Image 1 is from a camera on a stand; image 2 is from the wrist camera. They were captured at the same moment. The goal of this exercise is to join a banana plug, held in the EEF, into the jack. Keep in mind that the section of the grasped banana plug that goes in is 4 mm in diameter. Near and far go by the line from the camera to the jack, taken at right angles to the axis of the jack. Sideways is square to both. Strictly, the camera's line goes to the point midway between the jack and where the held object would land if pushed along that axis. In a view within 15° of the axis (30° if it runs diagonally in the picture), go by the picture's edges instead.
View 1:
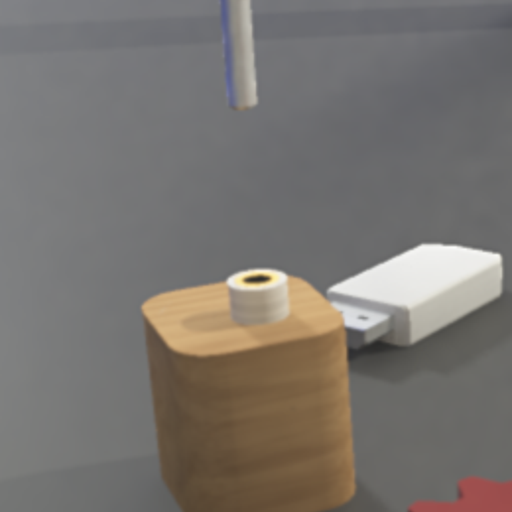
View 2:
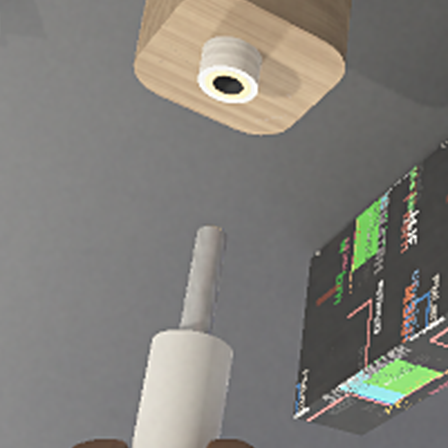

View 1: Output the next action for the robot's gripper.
Shift the banana plug 1.6 mm farther from the camera. Then guide it straight in.

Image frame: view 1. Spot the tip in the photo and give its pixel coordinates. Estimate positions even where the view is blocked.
(242, 108)

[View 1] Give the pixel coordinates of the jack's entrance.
(257, 279)

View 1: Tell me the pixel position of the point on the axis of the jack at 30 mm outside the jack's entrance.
(239, 74)

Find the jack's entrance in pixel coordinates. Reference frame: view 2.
(228, 85)

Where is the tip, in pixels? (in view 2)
(213, 230)

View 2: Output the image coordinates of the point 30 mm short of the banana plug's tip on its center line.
(178, 431)

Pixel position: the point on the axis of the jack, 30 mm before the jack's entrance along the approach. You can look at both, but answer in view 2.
(201, 261)

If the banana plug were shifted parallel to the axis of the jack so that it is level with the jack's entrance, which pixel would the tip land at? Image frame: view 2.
(235, 81)

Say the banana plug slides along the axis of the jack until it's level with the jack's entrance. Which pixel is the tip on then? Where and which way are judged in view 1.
(257, 283)

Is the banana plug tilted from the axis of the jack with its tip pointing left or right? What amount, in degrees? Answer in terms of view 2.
Right, 1°
